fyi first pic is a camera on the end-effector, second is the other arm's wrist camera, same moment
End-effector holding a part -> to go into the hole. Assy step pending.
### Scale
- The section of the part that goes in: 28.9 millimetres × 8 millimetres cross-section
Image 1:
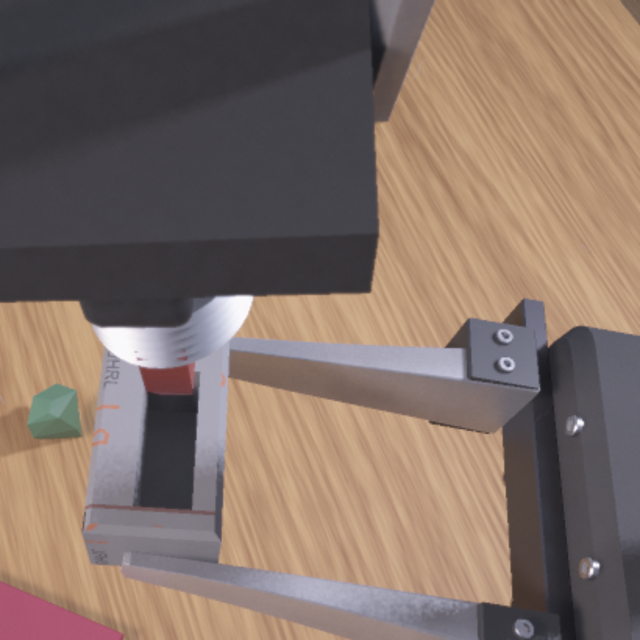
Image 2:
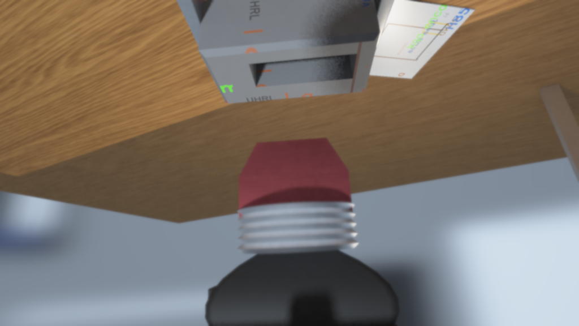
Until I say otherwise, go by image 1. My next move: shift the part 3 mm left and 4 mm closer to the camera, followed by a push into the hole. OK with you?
Not yet. Swing the part's tail end 6.6° right, pivoting on its leading end. Then make that move, and push it straight in.

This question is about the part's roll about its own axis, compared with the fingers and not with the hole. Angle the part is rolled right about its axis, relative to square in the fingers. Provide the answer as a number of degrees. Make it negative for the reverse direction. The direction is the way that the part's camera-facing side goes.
-7.8
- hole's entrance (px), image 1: (167, 436)
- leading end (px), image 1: (181, 350)
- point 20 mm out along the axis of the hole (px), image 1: (166, 388)
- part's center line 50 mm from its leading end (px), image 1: (140, 143)
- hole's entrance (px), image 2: (303, 71)
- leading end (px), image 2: (291, 143)
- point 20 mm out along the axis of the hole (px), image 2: (307, 126)
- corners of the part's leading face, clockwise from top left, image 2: (256, 142), (326, 137), (325, 143), (260, 148)
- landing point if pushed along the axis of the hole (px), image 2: (288, 67)
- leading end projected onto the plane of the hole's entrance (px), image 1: (180, 417)
